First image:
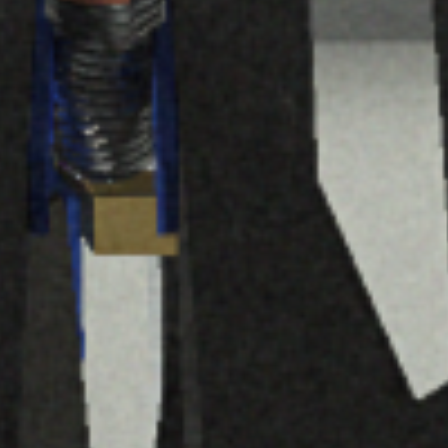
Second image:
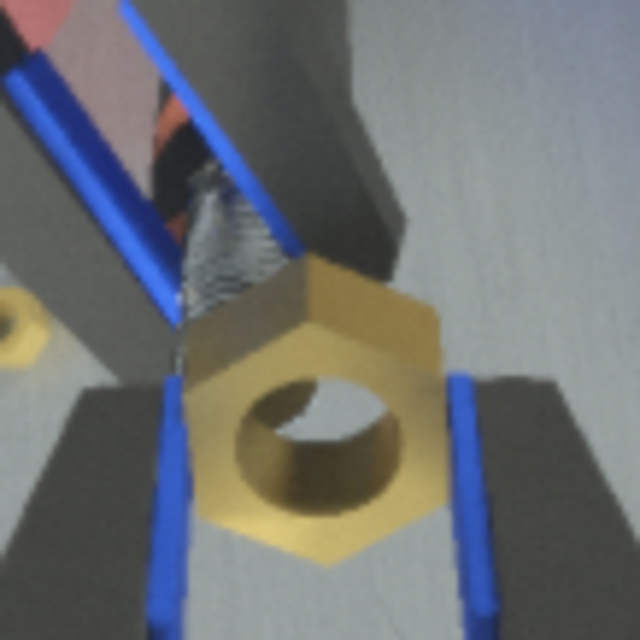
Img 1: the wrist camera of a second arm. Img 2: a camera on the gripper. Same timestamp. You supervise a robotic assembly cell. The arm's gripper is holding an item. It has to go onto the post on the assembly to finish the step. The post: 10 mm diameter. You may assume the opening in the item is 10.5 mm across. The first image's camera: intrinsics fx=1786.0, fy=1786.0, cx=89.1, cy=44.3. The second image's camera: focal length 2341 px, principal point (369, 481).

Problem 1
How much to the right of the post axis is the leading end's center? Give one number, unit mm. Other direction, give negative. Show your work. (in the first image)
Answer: Leading end at (147, 124), post at (103, 143)
Gap along the axis ≈ 0.1 mm
Pushed straight on, it lands at (147, 123)
Its miss has a component of 43.1 px to the right
Scale that way ≈ 11.38 px/mm
Offset = 43.1 / 11.38 = 3.8 mm
Answer: 3.8

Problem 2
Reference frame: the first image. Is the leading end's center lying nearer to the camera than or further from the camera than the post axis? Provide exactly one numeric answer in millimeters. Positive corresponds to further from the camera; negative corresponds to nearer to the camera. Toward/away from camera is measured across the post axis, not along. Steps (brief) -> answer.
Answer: The first image: leading end at (147, 124), post at (103, 143)
The second image: leading end at (317, 374), post at (248, 376)
Let g be the gap along the axis, d the offset away from the first image's camera, and s the offset to the right in the first image
s ≈ 3.8 mm
In the first image it looks -1.7 mm out along the axis: 0.65 g - 0.76 d + 0.01 s = -1.7
In the second image it looks -0.3 mm out along the axis: 0.54 g + 0.67 d - 0.51 s = -0.3
Solving: g = 0.1 mm, d = 2.4 mm
Answer: 2.4
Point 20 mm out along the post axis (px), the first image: (103, 279)
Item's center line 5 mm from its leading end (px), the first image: (145, 160)
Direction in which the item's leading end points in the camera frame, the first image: [0.00, -0.69, -0.72]
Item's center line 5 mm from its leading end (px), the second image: (318, 417)
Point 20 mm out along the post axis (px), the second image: (244, 563)
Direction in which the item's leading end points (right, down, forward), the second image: [-0.03, -0.58, 0.82]
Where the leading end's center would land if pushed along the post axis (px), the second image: (317, 373)

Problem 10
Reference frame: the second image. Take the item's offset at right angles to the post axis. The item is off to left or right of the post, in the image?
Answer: Right
